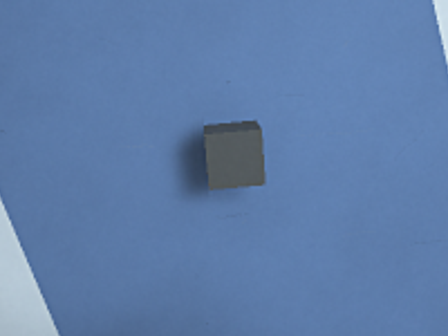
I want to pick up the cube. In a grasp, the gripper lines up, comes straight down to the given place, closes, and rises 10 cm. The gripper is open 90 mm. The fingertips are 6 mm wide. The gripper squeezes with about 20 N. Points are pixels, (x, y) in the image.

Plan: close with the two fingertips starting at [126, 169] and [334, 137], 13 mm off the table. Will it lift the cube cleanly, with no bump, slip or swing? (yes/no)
yes
